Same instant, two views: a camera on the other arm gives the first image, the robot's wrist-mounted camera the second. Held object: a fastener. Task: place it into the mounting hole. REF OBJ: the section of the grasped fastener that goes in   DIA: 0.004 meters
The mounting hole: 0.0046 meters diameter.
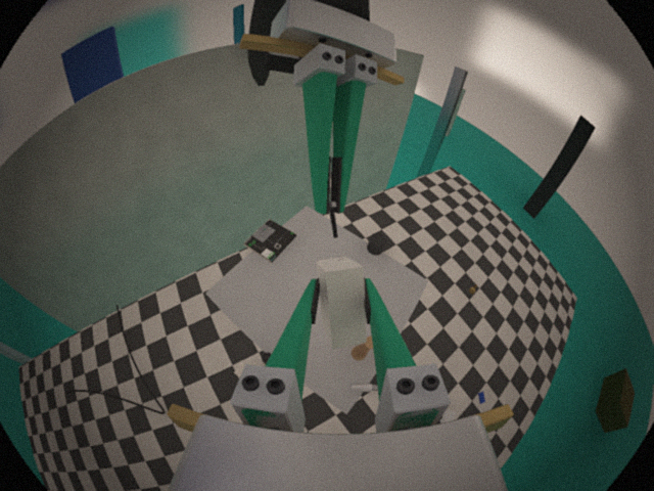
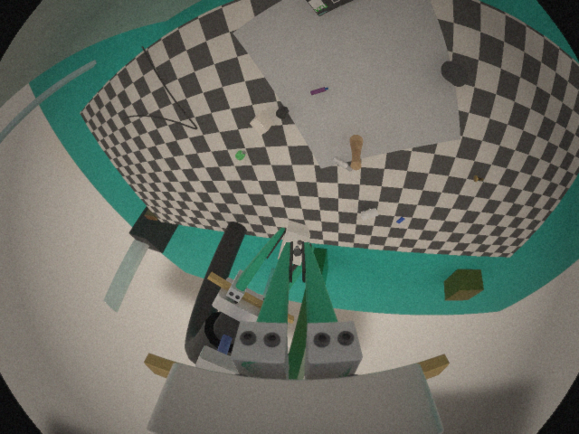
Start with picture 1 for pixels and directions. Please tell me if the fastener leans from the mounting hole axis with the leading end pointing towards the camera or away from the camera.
Towards

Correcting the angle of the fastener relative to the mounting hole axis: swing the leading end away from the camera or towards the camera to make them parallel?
Away

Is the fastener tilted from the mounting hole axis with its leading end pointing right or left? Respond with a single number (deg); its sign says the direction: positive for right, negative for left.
4
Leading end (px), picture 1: (335, 238)
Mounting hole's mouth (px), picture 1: (340, 259)
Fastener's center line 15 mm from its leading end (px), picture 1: (332, 215)
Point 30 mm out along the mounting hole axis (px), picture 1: (336, 213)
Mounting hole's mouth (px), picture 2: (299, 242)
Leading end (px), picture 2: (297, 247)
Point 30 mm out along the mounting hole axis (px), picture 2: (300, 252)
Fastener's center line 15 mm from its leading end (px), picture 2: (297, 250)
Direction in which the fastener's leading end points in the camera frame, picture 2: [0.03, 0.01, 1.00]
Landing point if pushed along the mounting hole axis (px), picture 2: (296, 243)
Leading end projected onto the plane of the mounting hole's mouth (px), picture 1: (337, 260)

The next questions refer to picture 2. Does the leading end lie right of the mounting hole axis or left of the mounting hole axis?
Left

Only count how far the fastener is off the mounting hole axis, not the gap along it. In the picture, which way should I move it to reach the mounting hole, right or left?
right

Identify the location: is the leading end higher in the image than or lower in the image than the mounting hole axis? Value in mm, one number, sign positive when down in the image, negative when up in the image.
0.9
